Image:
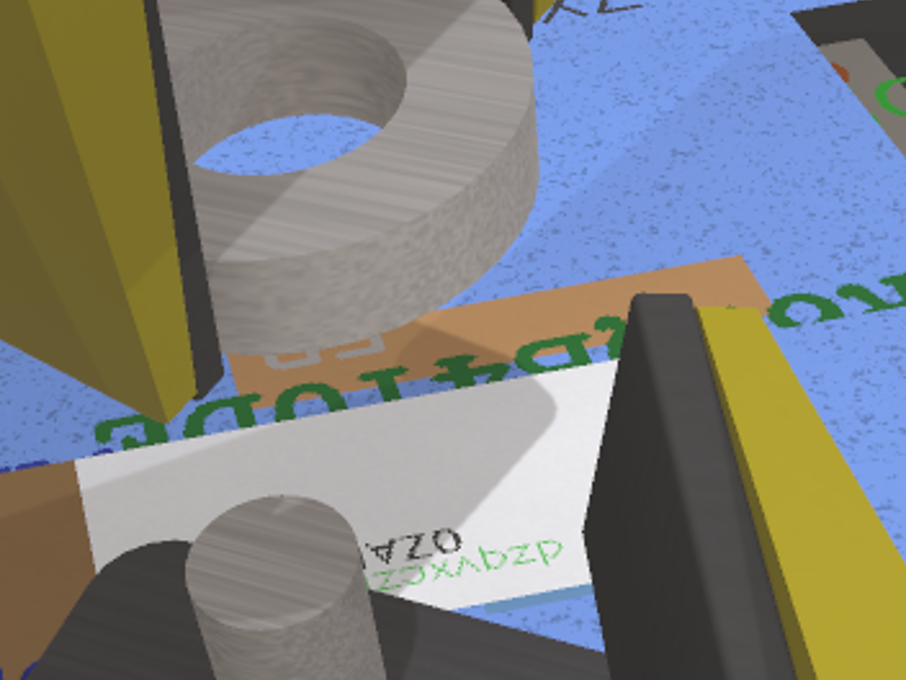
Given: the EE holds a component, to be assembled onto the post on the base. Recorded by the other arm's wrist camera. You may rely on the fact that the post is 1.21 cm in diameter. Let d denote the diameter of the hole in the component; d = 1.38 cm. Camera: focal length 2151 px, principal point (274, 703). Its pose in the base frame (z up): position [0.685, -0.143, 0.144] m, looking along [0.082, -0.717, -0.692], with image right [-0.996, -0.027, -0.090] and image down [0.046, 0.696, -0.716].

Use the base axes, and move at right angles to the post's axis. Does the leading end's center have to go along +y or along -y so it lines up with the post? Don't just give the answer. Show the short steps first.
Move right ≈ -6.6 mm, along [-0.98, -0.16, 0.10]
Move farther from the camera ≈ 2.2 mm, along [0.17, -0.97, 0.14]
y: -6.6 × -0.16 + 2.2 × -0.97 = -1.1 mm
Final answer: -y

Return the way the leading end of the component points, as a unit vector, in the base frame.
[-0.05, -0.13, -0.99]

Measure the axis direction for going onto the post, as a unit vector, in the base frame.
[-0.08, -0.16, -0.98]

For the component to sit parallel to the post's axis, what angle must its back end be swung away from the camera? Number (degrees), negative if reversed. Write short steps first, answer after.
Leading end at (295, 191)
10 mm back along its center line: (269, 38)
If it were straight, that would be at (265, 42)
The difference has a component of 2.6 px farther from the camera
At about 11.53 px/mm, that's 2.6 / 11.53 = 0.2 mm
Its back end leans asin(0.2 / 10) = 1° that way, so its leading end points closer to the camera
Final answer: -1

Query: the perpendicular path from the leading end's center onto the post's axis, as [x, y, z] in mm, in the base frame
[6.9, -1.1, -0.4]

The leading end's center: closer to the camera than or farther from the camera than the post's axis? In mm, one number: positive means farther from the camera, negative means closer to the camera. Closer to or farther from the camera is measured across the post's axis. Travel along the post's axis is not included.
-2.2

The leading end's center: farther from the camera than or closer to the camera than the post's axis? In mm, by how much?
2.2 mm closer
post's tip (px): (271, 561)
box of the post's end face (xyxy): [185, 495, 358, 630]
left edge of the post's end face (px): (186, 581)
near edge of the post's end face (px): (285, 627)
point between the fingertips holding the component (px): (279, 171)
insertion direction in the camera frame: [0.17, 0.59, 0.79]
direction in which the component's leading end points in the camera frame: [0.15, 0.62, 0.77]
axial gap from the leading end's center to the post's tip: 32.1 mm
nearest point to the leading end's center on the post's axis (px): (175, 195)
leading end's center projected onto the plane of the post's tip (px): (371, 562)
